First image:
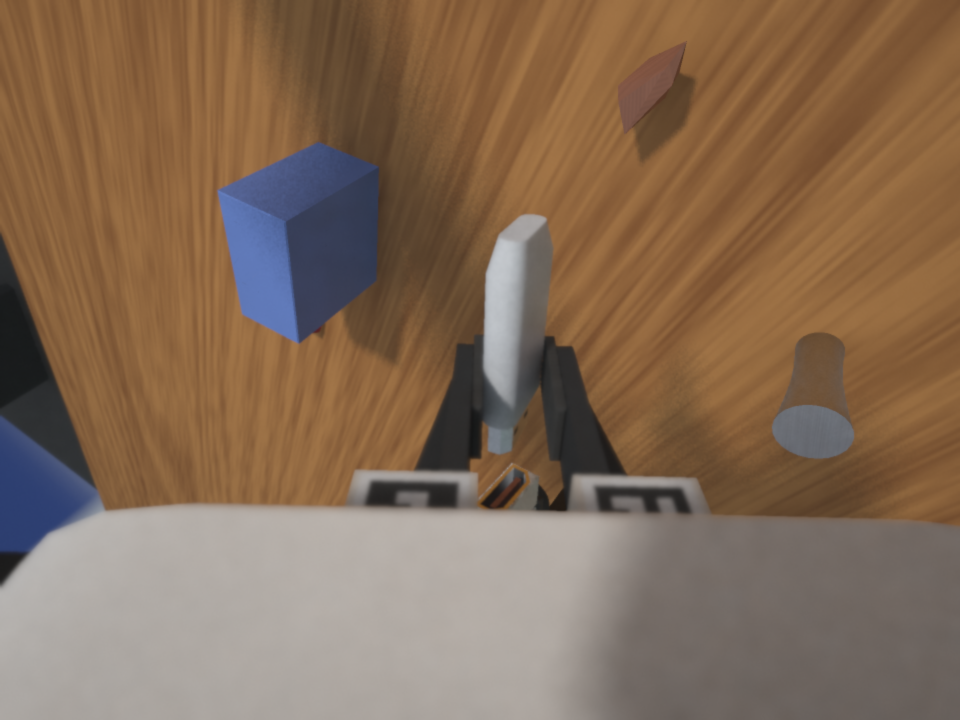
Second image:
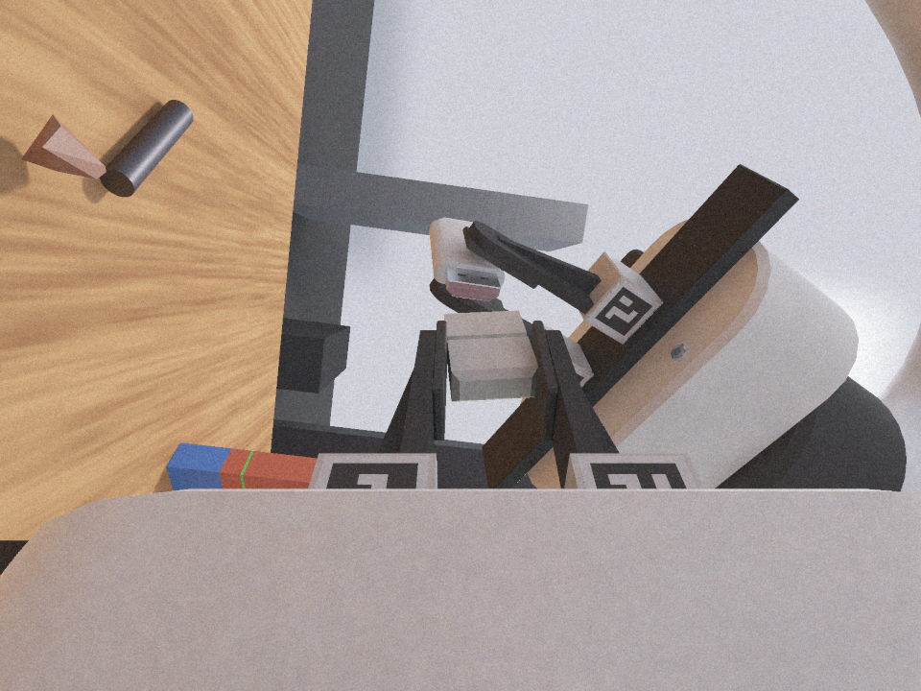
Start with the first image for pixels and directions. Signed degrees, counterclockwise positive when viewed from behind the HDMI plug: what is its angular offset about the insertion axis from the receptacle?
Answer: +11.5
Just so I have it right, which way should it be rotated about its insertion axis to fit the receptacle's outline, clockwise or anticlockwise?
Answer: Clockwise
